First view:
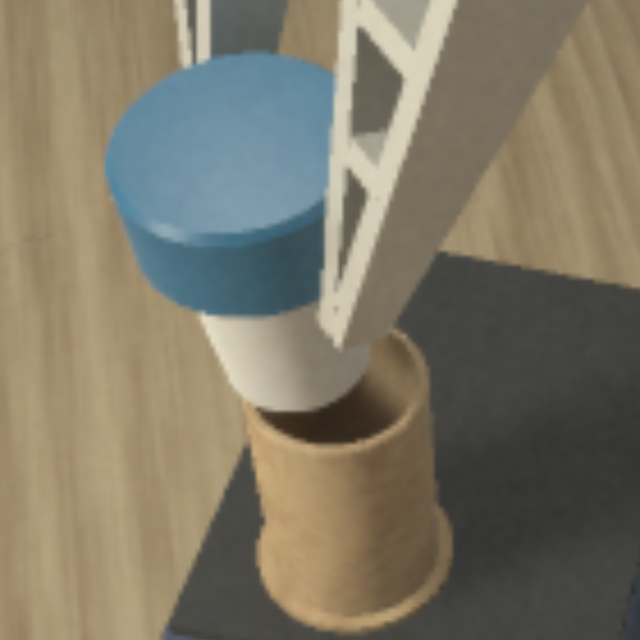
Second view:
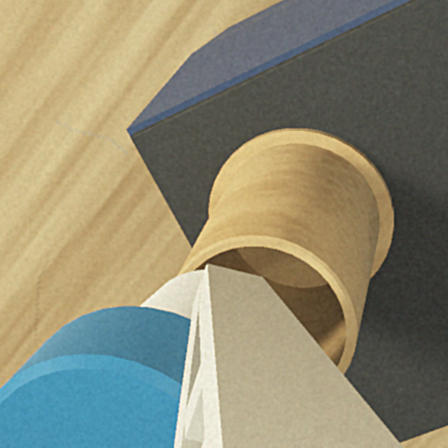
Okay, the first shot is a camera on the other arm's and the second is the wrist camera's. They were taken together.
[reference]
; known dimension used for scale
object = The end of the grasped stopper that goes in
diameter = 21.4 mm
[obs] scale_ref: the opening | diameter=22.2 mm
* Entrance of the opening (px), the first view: (334, 380)
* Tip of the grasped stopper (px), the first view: (298, 354)
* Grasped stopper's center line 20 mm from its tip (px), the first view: (267, 247)
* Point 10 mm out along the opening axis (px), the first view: (328, 329)
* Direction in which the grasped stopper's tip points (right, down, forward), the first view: [0.05, 0.54, 0.84]
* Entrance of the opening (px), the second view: (259, 326)
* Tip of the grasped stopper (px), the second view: (215, 341)
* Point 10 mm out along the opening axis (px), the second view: (246, 362)
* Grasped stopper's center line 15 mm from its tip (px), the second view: (177, 396)
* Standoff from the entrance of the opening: 8 mm
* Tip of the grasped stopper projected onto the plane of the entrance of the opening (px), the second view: (227, 314)
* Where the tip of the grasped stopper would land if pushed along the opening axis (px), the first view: (304, 393)
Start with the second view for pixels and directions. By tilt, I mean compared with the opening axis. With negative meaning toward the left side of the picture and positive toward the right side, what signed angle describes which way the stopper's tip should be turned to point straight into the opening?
-5°
